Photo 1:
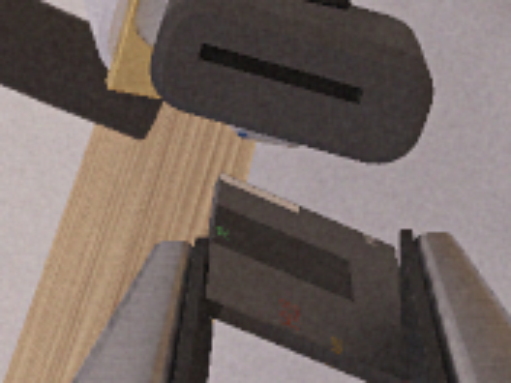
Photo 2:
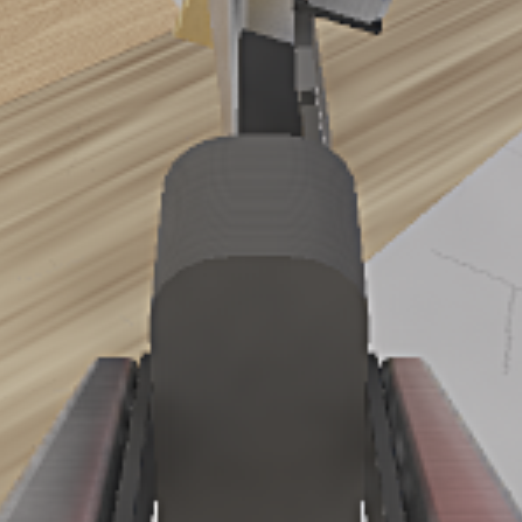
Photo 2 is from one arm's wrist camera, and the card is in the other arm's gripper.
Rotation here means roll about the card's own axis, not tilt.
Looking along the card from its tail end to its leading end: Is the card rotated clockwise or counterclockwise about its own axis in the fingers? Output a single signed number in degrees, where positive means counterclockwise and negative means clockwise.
-27
